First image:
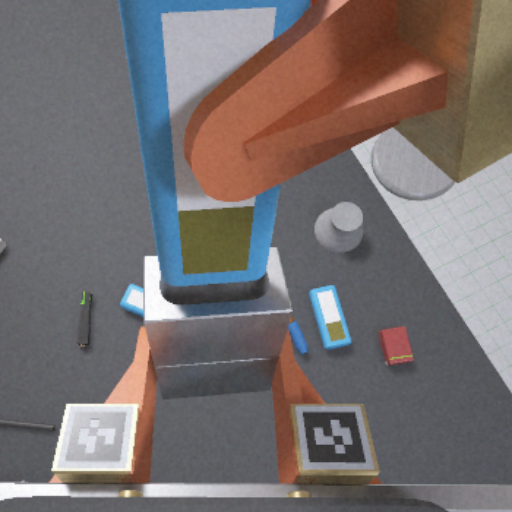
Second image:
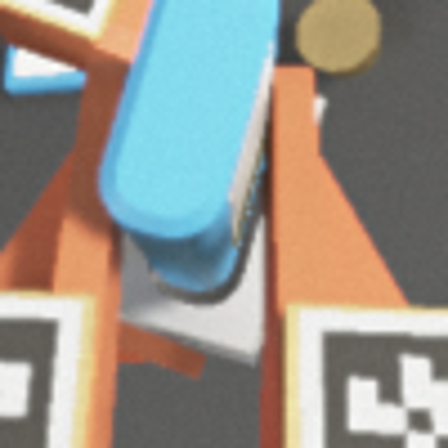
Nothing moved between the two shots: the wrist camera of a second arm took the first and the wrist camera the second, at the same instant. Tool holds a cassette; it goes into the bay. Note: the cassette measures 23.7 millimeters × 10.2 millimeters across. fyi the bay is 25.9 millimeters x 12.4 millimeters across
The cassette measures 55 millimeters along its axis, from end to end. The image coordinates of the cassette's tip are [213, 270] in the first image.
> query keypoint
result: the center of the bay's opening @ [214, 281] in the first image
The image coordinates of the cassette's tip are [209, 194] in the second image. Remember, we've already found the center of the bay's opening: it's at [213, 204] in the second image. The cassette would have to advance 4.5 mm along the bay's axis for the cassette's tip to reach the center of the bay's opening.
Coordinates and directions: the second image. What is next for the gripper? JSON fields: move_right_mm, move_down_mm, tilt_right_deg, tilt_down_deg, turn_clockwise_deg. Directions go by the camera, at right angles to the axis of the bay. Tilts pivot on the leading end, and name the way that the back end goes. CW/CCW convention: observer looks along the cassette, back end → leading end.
{"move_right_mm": 0.2, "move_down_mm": 0.5, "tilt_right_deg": 0, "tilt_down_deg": 0, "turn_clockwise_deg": 0}
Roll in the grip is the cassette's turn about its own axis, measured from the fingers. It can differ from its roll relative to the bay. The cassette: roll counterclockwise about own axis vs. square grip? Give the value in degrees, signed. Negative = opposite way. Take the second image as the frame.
-14
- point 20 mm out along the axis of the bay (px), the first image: [215, 214]
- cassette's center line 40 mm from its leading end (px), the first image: [214, 81]
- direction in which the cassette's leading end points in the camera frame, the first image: [0.01, 0.51, 0.86]
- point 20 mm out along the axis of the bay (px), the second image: [207, 176]
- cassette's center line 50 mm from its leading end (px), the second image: [191, 102]
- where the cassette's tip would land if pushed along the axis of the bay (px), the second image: [211, 200]
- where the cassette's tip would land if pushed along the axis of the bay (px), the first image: [212, 283]
